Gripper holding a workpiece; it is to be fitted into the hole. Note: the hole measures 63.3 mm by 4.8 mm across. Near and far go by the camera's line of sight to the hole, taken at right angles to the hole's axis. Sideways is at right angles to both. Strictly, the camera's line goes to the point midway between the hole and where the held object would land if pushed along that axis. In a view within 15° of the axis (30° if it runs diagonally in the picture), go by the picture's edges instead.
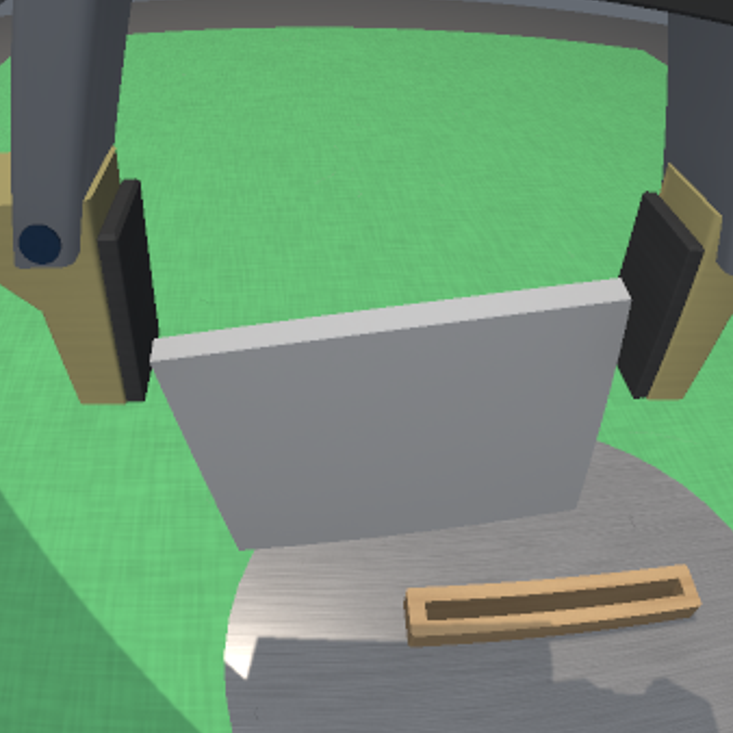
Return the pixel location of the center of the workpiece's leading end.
(407, 524)

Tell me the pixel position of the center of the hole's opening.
(563, 600)

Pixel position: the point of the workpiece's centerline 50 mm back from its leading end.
(392, 330)

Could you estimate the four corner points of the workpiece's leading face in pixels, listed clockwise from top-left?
(239, 531), (570, 490), (575, 509), (239, 551)

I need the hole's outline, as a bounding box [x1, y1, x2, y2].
[424, 578, 685, 620]

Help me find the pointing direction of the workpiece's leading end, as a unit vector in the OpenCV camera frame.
[0.17, 0.69, 0.71]

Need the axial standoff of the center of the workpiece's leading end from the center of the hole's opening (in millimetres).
28.7 mm

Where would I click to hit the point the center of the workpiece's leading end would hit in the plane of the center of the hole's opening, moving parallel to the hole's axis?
(389, 602)

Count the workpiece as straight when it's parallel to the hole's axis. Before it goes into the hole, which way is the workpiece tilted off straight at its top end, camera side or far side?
Camera side

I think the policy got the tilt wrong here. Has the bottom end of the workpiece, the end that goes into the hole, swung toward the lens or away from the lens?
away

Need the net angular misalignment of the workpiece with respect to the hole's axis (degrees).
12 degrees
